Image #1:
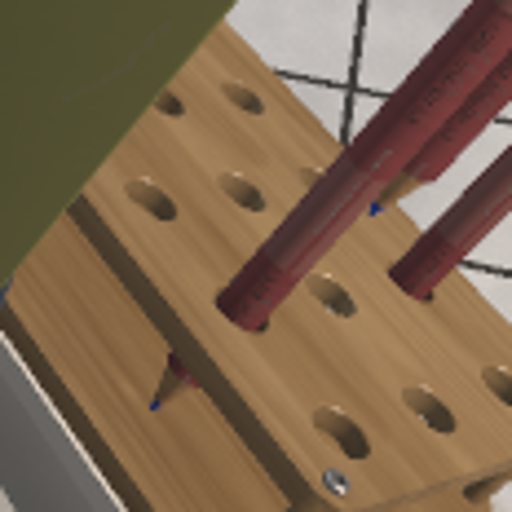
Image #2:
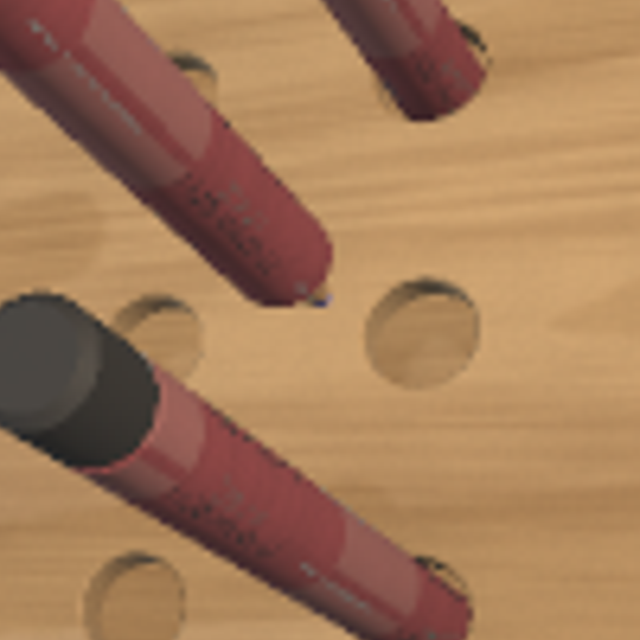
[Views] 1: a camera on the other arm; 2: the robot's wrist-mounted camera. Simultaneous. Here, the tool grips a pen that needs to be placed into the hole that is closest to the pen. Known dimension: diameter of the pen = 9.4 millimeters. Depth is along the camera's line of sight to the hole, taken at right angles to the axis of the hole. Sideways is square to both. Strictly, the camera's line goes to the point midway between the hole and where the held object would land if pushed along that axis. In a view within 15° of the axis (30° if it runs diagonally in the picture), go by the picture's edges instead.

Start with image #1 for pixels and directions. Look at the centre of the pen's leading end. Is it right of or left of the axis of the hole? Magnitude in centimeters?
0.5 cm left
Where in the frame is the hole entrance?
(330, 294)
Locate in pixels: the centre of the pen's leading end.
(369, 215)
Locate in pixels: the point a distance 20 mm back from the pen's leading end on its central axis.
(439, 138)
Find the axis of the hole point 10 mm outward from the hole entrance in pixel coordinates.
(362, 259)
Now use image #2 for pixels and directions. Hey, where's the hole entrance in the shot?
(418, 332)
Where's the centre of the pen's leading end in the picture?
(323, 301)
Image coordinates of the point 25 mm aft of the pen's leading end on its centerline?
(237, 215)
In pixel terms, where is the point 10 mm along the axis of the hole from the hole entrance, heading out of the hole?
(392, 303)
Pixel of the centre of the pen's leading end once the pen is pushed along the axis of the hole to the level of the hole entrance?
(376, 354)
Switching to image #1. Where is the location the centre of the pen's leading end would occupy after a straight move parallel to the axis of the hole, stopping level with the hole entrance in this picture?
(310, 279)
